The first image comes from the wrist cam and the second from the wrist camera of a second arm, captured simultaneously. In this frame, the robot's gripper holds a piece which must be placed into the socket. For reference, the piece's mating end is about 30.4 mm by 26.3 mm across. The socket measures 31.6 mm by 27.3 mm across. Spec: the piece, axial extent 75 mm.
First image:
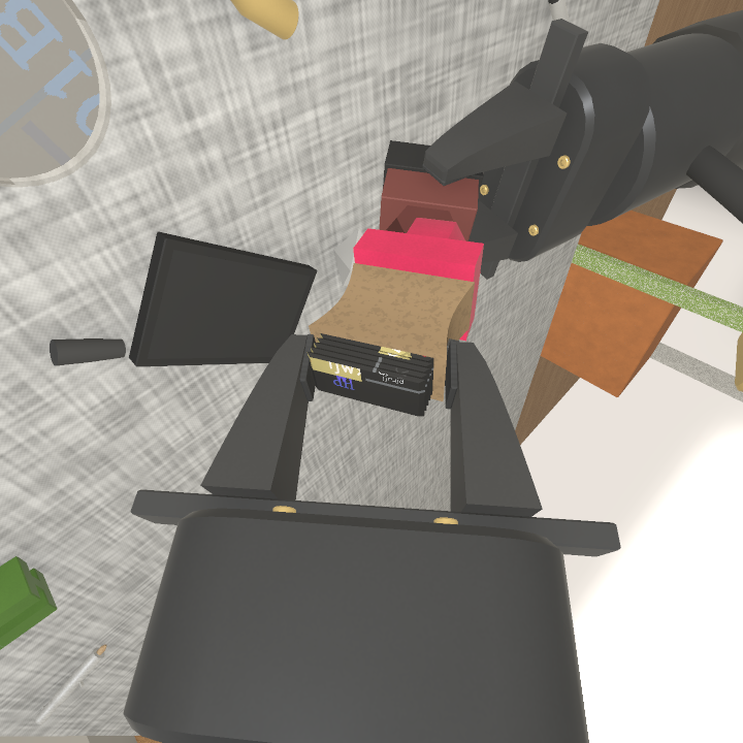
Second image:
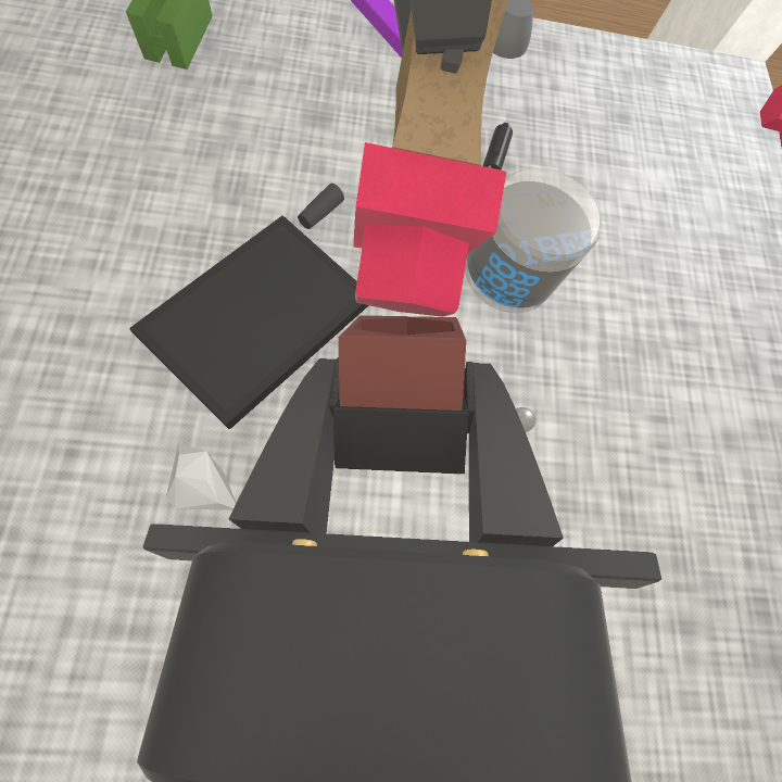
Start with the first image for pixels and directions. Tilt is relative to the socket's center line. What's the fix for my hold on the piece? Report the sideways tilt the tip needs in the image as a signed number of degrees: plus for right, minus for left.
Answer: -12°

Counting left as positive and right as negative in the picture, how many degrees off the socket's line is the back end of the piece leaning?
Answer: 12°

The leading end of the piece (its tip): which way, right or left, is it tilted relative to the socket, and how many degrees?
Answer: Right, 12°

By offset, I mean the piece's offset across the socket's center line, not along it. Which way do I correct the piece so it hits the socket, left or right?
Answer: left

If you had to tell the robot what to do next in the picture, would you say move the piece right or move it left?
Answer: I'd say move it left.

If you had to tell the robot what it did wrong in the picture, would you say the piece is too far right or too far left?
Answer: I'd say it's too far right.

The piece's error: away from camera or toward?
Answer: Away from the camera.

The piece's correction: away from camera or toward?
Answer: Toward the camera.

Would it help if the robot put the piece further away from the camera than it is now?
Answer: No

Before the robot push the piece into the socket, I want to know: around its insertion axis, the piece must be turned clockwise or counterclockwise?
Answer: Clockwise

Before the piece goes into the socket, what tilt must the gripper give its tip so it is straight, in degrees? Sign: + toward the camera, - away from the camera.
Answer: +8°
